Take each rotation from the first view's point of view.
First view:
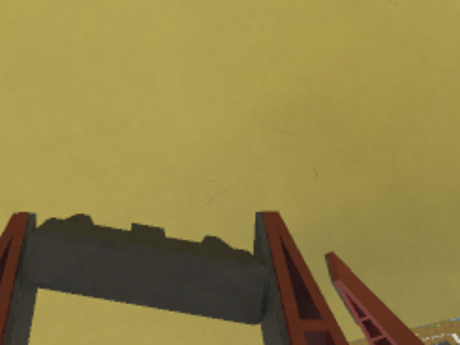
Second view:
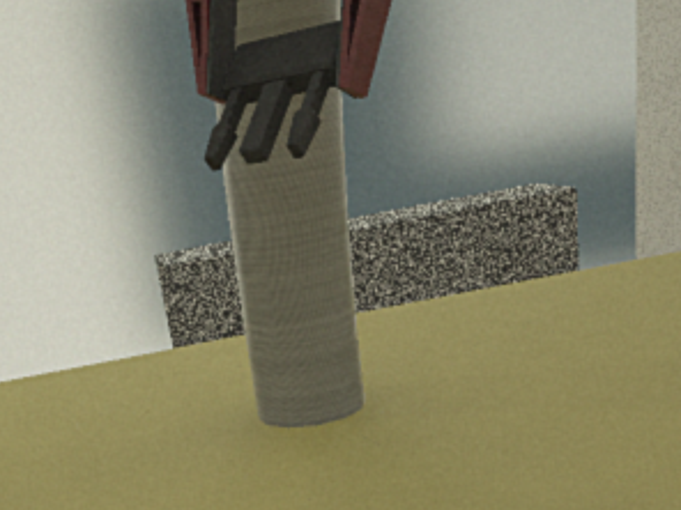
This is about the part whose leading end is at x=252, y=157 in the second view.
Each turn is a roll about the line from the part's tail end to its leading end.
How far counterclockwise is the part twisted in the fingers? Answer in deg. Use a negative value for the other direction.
-9
